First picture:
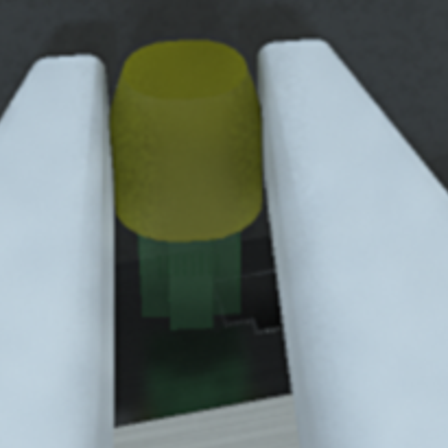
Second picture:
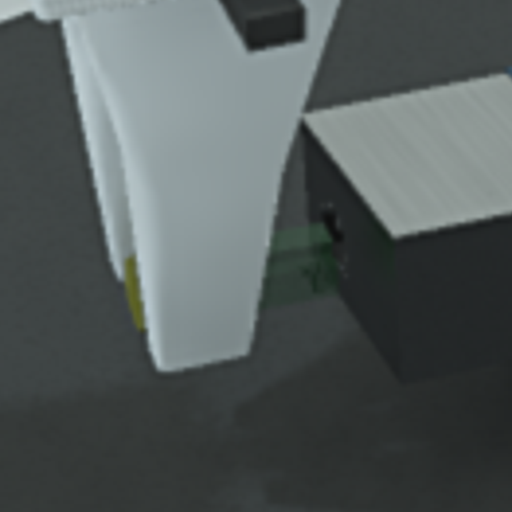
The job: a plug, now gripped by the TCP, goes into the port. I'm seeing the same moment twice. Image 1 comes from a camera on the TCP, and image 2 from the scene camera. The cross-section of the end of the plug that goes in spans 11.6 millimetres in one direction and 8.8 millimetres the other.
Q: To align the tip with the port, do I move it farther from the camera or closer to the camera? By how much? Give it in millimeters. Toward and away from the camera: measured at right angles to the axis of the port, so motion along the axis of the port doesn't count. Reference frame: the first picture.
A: 4.5 mm farther

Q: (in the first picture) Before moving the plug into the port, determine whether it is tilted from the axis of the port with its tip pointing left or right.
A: Left

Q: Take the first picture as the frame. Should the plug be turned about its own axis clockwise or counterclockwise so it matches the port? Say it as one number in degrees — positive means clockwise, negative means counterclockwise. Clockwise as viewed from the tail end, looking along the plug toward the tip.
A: -10
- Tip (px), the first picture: (190, 297)
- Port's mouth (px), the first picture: (268, 294)
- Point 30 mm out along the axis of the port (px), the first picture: (264, 99)
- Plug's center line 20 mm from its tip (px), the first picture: (187, 169)
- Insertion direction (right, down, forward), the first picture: [0.07, 0.78, 0.63]
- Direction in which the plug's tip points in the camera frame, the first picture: [0.04, 0.77, 0.63]
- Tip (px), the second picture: (328, 259)
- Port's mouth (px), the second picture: (334, 241)
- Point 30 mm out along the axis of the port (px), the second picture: (166, 276)
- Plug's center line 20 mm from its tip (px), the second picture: (213, 280)
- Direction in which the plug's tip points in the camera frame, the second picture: [0.98, -0.18, 0.12]
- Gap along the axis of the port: 4.2 mm
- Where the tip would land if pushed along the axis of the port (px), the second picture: (353, 254)
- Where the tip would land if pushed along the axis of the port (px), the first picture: (192, 322)
